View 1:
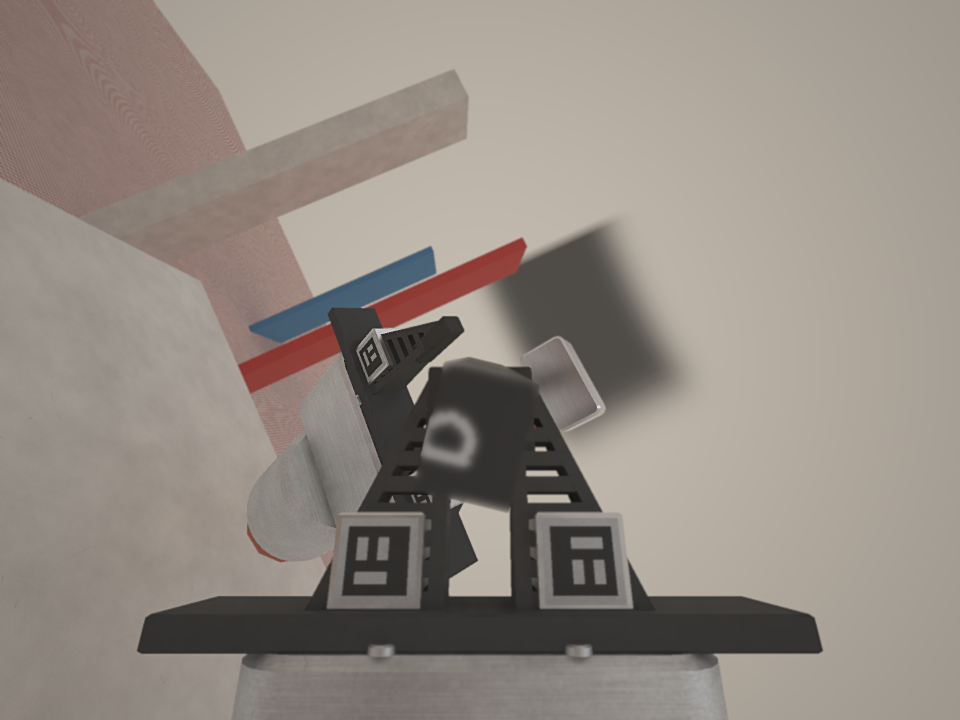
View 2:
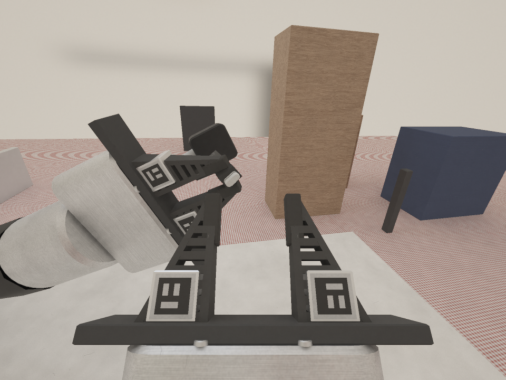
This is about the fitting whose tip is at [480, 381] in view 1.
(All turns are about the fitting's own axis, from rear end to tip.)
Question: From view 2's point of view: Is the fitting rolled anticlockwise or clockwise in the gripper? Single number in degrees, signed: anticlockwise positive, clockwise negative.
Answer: +14
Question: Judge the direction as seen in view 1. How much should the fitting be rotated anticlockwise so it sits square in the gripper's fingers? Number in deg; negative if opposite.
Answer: +14
